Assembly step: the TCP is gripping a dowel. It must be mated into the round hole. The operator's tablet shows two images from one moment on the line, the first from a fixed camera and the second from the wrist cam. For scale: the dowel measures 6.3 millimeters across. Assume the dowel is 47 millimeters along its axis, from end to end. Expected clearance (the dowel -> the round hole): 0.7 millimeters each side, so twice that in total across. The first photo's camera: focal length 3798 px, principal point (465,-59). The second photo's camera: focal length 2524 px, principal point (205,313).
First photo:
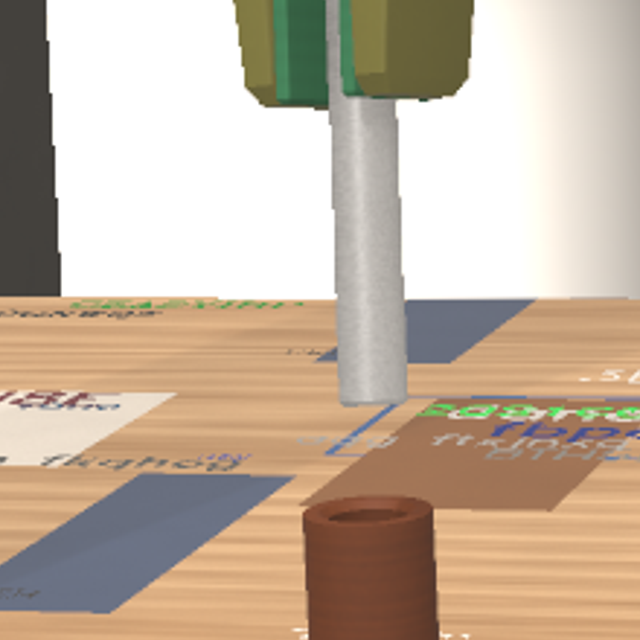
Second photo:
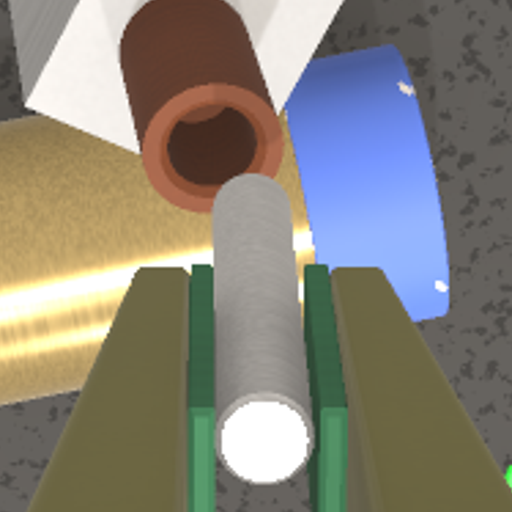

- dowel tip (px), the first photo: (373,405)
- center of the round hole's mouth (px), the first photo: (367,510)
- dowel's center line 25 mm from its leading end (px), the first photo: (364,132)
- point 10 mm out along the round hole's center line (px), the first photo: (362,403)
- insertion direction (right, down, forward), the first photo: [0.05, 1.00, 0.08]
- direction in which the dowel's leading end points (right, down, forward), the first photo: [0.04, 0.99, -0.12]
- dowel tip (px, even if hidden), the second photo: (251,209)
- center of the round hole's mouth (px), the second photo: (213,149)
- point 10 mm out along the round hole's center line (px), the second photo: (229,204)
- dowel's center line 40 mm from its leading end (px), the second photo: (262,397)
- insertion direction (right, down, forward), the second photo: [-0.13, -0.49, 0.86]
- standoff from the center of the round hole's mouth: 10.1 mm
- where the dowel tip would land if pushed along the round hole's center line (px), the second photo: (234,154)
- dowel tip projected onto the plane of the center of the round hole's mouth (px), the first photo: (379,514)
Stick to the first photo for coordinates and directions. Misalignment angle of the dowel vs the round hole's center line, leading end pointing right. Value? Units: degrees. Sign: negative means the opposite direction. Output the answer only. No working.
-1
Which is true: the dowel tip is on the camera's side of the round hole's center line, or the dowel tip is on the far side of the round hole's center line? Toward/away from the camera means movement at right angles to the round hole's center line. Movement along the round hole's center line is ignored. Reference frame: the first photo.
camera's side
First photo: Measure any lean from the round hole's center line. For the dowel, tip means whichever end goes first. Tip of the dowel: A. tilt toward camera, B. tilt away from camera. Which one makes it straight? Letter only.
B
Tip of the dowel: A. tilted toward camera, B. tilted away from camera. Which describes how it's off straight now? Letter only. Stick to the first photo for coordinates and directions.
A
